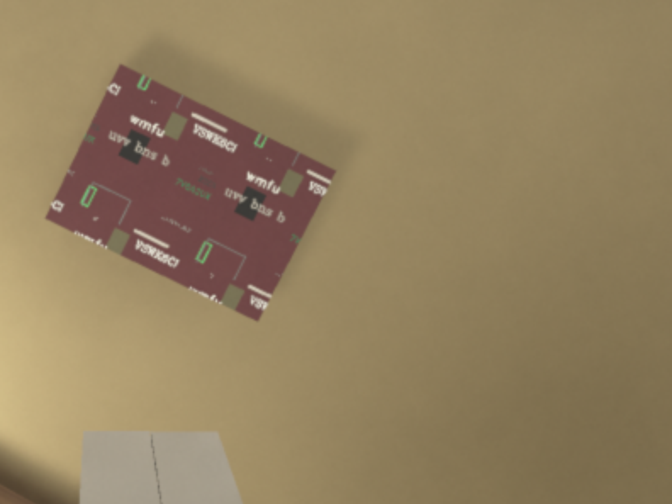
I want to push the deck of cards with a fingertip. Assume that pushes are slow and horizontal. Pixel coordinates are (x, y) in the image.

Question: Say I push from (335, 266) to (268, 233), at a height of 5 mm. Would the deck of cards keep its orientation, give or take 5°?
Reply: Yes
